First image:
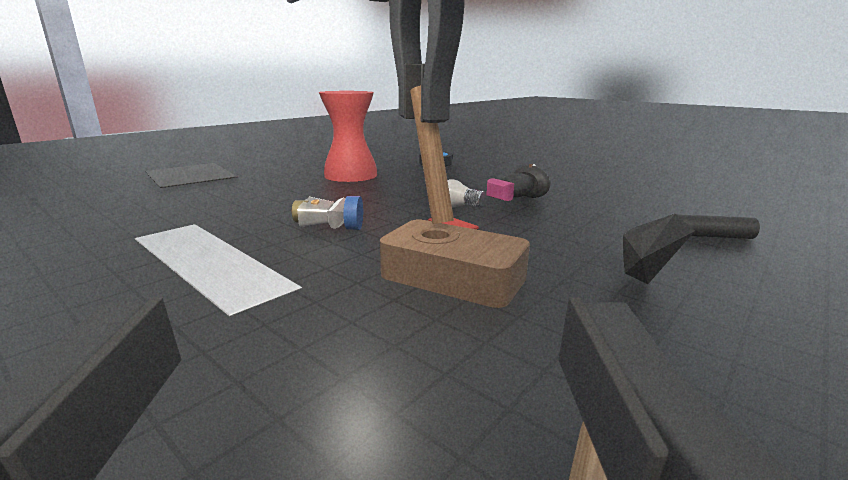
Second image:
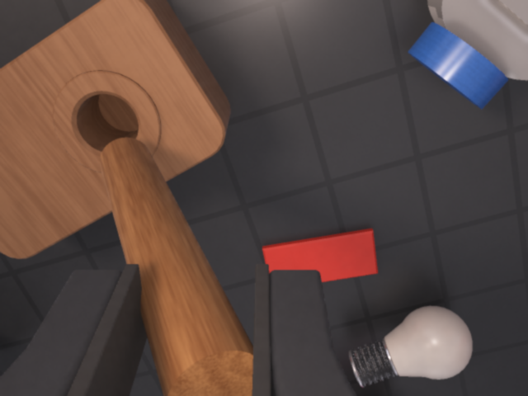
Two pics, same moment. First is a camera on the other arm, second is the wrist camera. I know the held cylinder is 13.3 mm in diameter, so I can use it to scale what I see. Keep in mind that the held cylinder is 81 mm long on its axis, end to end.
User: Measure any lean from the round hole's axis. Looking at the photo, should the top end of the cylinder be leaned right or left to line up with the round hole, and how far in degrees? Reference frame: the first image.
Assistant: Right, 11°
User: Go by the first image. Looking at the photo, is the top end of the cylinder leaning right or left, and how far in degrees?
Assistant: Left, 11°
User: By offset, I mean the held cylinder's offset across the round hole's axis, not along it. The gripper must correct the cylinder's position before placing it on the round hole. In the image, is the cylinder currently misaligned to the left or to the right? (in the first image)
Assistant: To the right
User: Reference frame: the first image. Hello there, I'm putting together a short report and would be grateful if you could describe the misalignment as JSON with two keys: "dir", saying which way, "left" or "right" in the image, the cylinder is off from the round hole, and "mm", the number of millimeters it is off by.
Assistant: {"dir": "right", "mm": 4}
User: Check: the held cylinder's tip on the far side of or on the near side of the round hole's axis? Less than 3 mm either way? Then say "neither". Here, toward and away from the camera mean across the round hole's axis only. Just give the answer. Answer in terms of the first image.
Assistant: far side
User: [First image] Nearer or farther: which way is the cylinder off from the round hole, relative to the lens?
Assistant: Farther
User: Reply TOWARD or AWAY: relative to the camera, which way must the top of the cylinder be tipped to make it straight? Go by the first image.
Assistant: TOWARD
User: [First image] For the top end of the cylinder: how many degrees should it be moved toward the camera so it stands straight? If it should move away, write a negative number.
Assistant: +20°
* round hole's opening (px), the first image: (435, 233)
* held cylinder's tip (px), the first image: (443, 222)
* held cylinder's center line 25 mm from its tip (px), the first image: (436, 181)
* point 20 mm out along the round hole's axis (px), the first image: (436, 200)
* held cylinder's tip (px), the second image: (125, 161)
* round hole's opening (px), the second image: (106, 125)
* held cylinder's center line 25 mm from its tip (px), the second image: (142, 203)
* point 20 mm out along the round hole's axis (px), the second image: (80, 152)
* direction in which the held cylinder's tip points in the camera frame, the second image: [-0.37, -0.42, 0.83]
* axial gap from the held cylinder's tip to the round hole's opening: 4 mm
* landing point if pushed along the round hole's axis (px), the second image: (129, 156)
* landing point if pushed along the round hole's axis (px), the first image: (443, 228)
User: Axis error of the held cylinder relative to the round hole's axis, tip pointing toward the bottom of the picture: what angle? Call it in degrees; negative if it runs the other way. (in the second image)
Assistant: -2
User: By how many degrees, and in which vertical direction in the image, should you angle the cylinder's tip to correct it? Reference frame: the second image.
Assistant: 2° down
